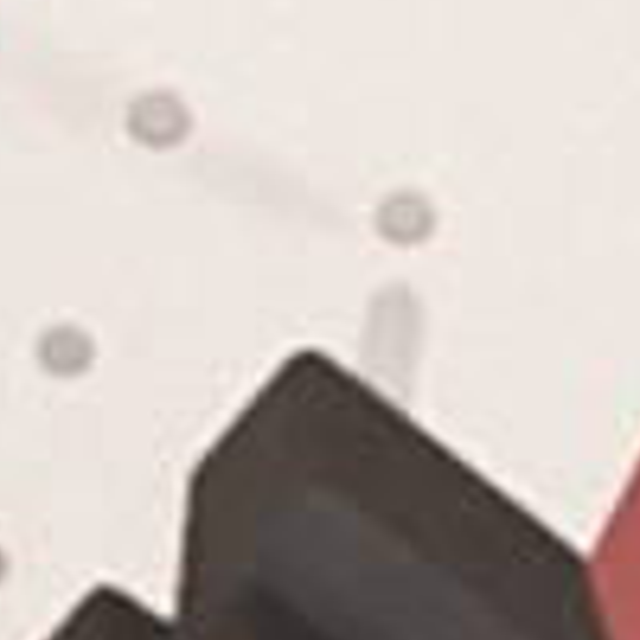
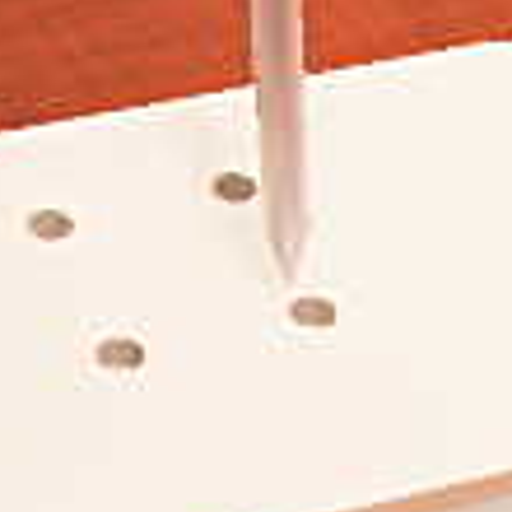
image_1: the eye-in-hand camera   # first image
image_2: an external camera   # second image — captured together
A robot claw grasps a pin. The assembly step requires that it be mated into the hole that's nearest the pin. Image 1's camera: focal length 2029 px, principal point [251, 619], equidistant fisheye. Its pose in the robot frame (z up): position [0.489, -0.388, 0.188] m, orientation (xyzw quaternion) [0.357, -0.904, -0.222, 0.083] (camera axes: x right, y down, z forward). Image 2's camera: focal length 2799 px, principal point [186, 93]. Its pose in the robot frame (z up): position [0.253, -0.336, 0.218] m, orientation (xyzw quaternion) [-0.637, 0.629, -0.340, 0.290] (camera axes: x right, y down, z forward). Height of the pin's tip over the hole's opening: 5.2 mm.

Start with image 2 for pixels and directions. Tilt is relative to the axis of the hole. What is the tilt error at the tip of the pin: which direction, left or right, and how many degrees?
Right, 8°
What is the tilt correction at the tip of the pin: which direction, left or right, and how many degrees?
Left, 8°
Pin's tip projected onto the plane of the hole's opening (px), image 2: [285, 325]
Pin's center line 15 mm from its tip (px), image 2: [283, 153]
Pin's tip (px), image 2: [290, 284]
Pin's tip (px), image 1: [402, 282]
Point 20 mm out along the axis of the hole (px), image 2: [334, 148]
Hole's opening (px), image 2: [313, 312]
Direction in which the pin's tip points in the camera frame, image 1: [0.14, -0.50, 0.85]
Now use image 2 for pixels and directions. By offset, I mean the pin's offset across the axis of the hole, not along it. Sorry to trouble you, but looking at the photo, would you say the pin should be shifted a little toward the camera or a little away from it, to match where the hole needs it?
away
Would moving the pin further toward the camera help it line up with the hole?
No
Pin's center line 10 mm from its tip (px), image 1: [392, 333]
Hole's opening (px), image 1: [405, 217]
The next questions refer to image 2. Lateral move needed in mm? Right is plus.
2 mm
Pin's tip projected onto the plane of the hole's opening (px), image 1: [398, 260]
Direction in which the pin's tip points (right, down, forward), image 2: [0.06, 0.83, 0.56]
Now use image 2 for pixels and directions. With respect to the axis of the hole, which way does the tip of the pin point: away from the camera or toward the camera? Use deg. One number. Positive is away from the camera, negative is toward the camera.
-2
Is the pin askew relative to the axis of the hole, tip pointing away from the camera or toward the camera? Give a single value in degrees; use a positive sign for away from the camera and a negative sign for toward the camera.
-2
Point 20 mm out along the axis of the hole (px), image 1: [424, 301]
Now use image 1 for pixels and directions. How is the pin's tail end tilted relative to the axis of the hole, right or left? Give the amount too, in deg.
8° left
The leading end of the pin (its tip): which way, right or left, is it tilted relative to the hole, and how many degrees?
Right, 8°
